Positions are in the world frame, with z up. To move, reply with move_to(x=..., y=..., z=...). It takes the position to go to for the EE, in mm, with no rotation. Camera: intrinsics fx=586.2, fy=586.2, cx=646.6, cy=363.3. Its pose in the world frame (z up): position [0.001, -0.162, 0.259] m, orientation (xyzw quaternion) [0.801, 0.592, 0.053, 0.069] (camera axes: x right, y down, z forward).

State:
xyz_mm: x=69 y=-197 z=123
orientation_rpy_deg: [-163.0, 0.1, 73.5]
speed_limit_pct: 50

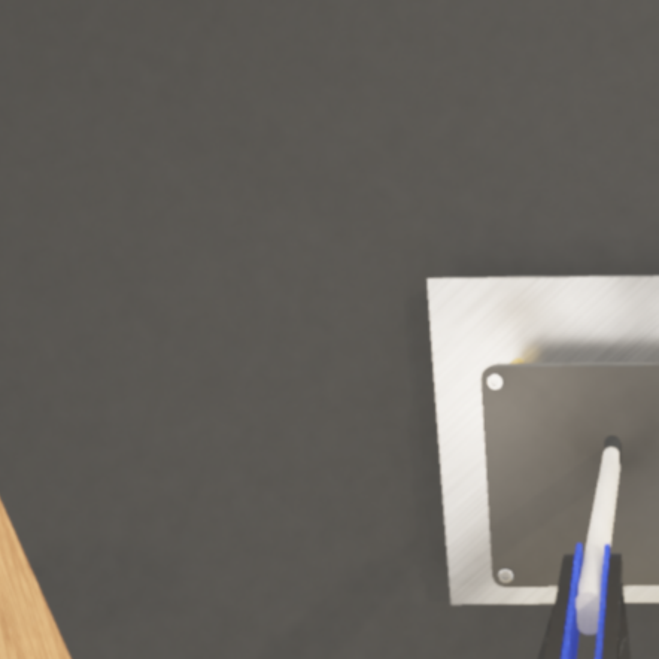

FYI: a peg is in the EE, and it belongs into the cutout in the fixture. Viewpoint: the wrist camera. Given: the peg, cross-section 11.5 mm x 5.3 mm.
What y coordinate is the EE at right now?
-197

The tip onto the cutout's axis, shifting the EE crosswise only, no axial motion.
move_to(x=66, y=-196, z=123)
